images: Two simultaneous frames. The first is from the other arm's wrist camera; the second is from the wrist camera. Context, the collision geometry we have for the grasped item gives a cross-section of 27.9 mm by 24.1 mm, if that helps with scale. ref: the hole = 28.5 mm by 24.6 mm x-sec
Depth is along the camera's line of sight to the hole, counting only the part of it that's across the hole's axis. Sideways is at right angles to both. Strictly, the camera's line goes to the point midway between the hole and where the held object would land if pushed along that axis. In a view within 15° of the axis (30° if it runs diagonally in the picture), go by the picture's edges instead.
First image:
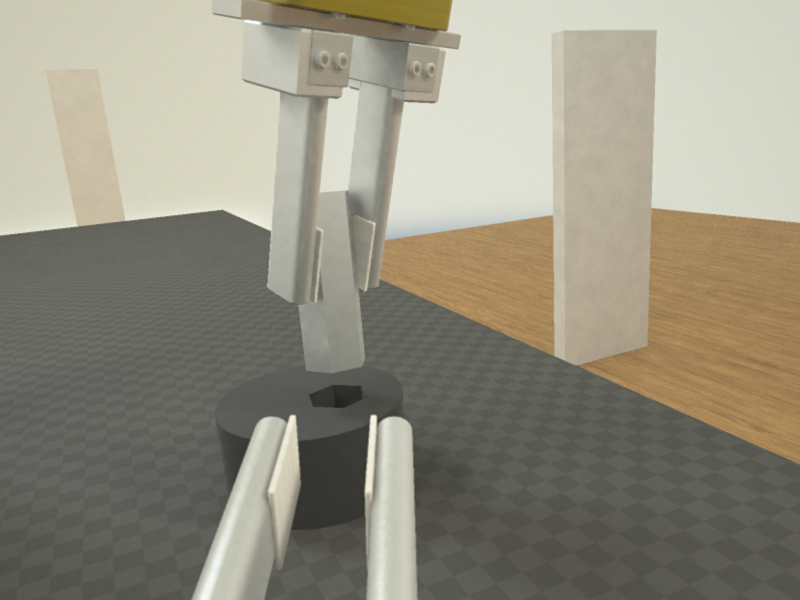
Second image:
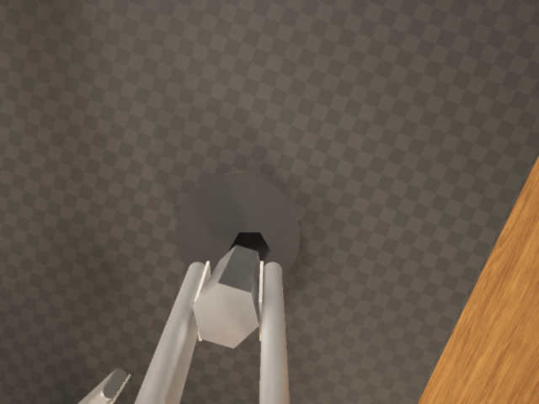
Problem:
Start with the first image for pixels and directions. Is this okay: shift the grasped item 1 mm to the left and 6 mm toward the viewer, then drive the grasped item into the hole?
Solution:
Not yet. That move goes the wrong way. Swing the grasped item's back end 5.2° toward the viewer, pivoting on its tip. Turn it 17.2° anticlockwise, as seen from its back end. Move the grasped item 1 mm to the left and 6 mm away from the viewer. Then push it straight in.

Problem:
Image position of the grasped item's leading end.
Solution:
(336, 364)

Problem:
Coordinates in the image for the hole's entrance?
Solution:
(337, 395)

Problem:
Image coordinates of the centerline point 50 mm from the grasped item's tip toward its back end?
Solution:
(324, 250)

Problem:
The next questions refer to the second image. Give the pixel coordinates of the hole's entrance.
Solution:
(249, 250)

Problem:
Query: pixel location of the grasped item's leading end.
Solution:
(241, 266)

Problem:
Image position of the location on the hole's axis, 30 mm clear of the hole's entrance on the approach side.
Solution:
(243, 264)

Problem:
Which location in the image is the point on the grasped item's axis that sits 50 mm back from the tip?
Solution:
(232, 294)

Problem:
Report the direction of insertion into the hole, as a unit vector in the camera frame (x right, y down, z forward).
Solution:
[0.05, -0.14, 0.99]

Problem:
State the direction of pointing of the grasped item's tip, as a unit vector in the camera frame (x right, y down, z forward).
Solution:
[0.00, -0.07, 1.00]

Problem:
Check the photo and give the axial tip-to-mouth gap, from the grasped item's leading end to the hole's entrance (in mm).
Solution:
18 mm

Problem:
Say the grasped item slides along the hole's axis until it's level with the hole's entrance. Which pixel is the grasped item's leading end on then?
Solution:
(245, 257)

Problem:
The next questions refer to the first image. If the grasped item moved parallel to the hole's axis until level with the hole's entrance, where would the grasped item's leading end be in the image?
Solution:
(340, 401)
